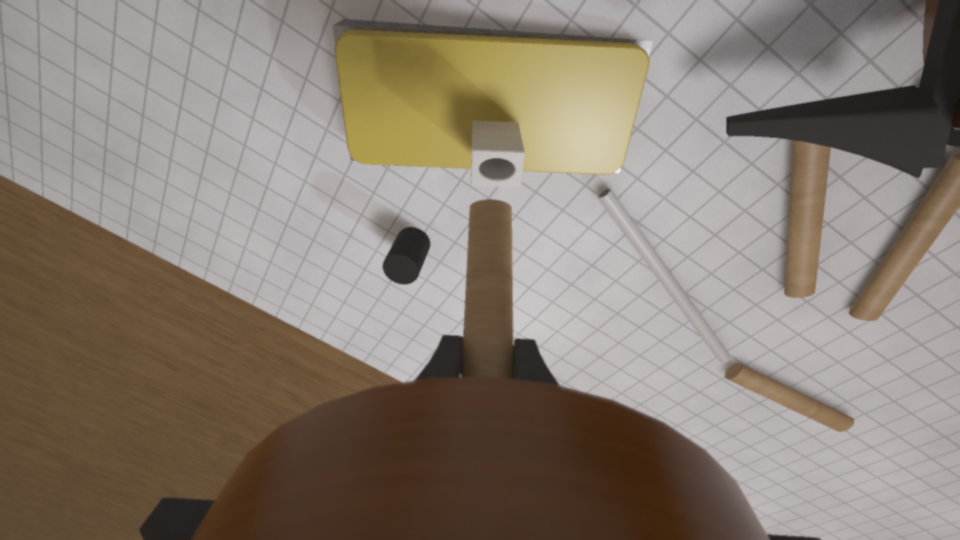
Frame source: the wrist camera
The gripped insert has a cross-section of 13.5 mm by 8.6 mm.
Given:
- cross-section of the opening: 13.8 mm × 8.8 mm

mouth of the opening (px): (496, 169)
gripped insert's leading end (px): (490, 206)
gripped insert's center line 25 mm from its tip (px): (489, 274)
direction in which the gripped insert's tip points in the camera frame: [0.04, -0.86, 0.52]
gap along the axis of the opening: 30.8 mm

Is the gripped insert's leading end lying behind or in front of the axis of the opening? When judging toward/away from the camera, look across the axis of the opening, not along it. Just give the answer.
in front

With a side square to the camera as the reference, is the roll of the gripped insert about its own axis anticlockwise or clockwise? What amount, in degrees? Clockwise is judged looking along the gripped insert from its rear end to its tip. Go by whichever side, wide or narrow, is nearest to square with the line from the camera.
clockwise, 1°

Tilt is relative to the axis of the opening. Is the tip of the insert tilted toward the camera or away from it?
toward

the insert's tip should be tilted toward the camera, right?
no
